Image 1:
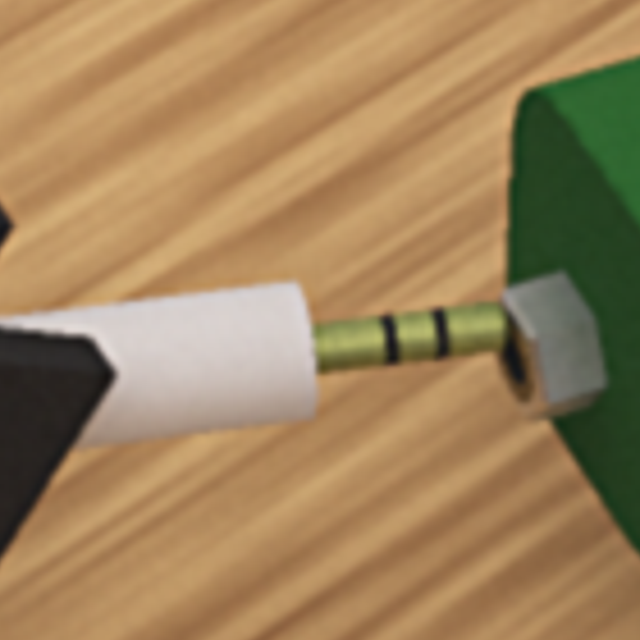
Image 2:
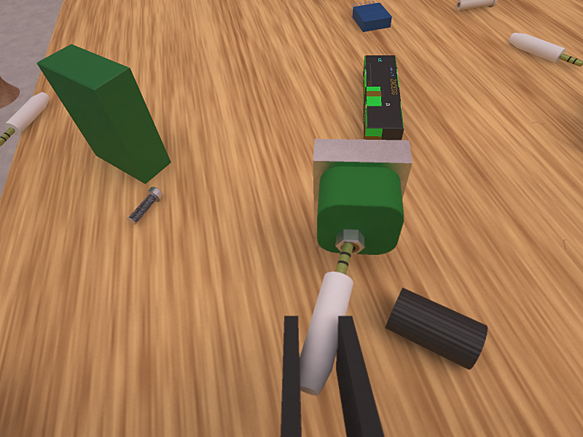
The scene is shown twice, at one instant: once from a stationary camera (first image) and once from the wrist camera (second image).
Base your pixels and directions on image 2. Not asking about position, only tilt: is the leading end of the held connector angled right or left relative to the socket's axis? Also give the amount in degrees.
right, 12°

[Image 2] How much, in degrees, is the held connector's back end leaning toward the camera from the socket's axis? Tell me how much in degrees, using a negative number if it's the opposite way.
2

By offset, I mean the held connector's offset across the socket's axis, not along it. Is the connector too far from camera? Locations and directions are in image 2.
No

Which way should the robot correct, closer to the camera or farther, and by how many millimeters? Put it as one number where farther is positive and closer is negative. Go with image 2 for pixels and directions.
+2.7 mm
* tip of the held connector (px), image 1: (505, 325)
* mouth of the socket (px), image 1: (513, 358)
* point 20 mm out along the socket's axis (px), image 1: (244, 443)
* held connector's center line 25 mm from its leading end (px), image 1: (141, 371)
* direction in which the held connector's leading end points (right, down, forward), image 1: [0.98, -0.14, 0.16]
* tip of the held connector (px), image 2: (348, 244)
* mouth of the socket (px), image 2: (350, 248)
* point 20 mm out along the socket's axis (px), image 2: (349, 302)
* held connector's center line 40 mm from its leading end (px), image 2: (316, 360)
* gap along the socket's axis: 0.4 mm
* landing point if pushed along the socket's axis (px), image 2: (348, 243)
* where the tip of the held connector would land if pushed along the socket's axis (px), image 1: (510, 323)

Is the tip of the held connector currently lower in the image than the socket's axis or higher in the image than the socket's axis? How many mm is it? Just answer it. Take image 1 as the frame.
higher, 2.3 mm

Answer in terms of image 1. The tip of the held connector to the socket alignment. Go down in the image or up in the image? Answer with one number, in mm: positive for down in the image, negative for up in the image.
2.3
